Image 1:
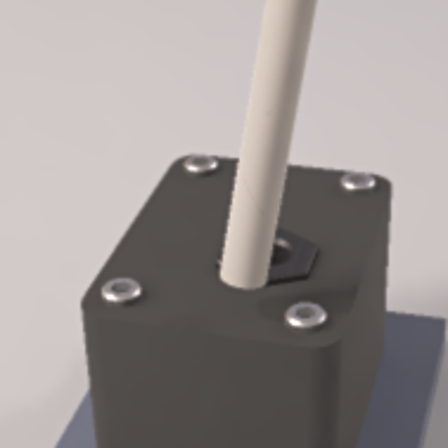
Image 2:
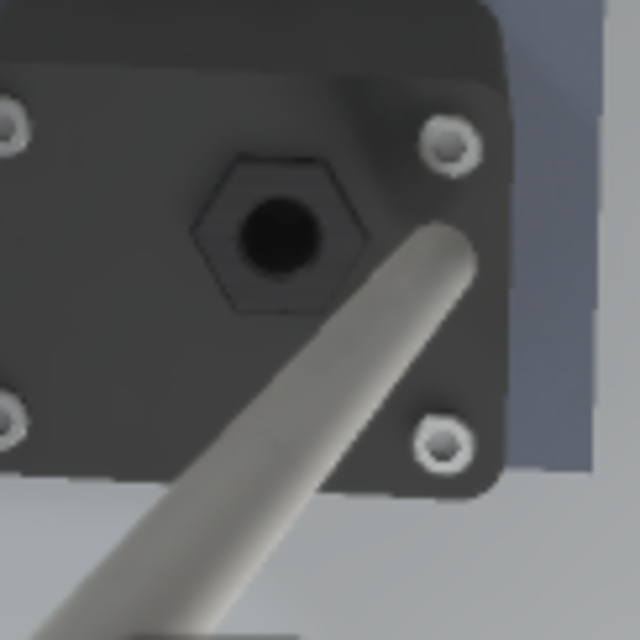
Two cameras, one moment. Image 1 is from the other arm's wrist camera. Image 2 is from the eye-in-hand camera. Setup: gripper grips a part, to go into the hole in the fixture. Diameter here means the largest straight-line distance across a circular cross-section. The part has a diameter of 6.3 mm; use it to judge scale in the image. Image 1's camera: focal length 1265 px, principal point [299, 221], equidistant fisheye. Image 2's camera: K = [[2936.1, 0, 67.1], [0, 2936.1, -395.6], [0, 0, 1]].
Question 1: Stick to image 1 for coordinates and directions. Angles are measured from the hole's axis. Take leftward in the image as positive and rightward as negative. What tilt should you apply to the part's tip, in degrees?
-10°
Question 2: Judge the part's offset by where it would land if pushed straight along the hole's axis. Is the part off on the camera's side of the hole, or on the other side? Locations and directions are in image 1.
the camera's side
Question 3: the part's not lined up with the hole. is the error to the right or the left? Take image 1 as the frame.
to the left
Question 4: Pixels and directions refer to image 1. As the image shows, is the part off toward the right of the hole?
No
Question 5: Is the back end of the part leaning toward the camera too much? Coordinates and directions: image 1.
No
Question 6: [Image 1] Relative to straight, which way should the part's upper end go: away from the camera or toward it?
Its upper end should go toward the camera.
